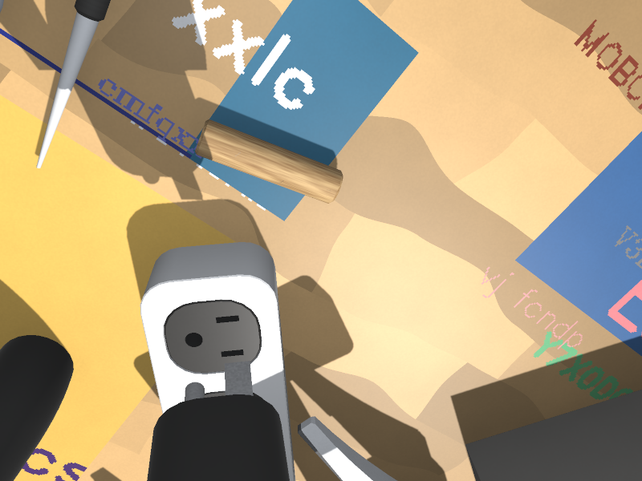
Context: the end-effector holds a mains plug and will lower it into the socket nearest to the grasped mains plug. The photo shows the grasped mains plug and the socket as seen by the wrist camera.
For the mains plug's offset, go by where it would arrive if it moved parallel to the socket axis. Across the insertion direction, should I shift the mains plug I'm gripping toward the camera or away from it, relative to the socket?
I should shift it away from the camera.
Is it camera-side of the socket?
Yes.
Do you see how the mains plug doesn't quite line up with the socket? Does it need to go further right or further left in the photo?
It needs to go further left.
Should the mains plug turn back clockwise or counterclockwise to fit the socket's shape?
counterclockwise
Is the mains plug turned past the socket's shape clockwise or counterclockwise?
clockwise
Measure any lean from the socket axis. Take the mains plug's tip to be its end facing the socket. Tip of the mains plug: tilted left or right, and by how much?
Left by 4.1°
